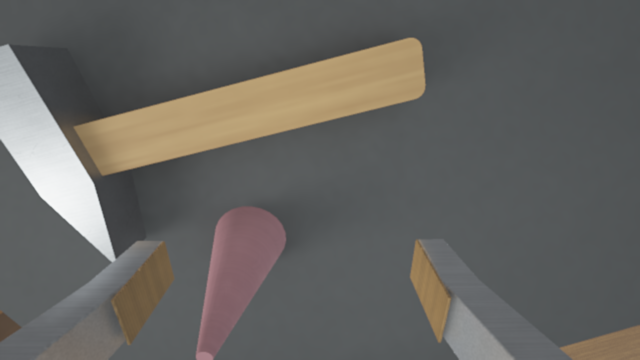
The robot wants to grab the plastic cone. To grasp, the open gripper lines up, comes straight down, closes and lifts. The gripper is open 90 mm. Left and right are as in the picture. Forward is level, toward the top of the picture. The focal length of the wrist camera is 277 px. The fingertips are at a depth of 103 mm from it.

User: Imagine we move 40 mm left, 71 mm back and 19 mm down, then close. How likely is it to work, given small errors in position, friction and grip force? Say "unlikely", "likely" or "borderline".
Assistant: unlikely

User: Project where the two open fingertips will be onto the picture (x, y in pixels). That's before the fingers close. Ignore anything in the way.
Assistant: (139, 345) and (308, 344)
